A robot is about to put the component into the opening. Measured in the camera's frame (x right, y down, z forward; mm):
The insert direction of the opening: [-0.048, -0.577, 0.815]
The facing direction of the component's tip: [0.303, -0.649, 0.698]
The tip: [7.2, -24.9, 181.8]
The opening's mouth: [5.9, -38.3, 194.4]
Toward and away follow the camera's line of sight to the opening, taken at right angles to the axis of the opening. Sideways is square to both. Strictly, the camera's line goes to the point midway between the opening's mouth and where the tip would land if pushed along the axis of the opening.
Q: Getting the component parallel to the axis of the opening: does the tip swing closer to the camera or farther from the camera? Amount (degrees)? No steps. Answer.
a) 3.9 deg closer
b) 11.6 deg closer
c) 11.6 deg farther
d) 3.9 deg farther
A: d

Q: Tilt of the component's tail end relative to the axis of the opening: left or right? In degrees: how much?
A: 21.4 deg left

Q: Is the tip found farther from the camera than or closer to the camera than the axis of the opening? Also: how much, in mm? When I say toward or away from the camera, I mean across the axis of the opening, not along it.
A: 3.7 mm farther
